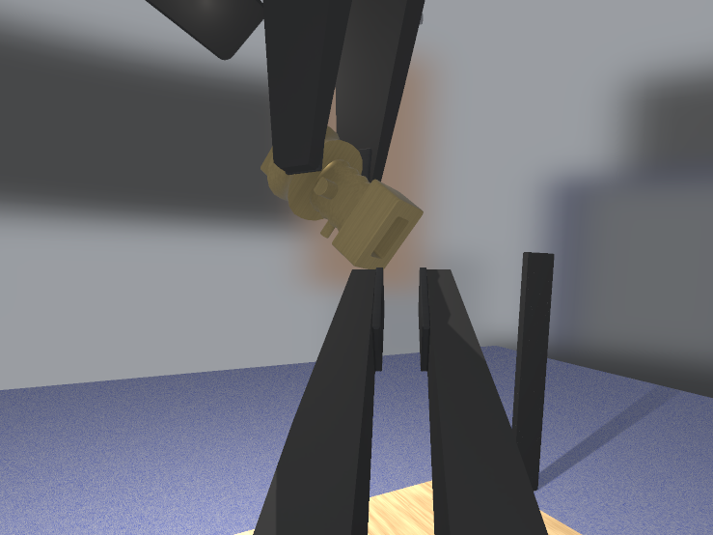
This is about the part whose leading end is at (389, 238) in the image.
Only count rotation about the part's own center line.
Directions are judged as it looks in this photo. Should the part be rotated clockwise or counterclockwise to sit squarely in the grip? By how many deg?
6 degrees clockwise
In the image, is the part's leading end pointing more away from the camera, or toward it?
Toward
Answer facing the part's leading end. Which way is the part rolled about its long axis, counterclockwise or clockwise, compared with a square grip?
Counterclockwise
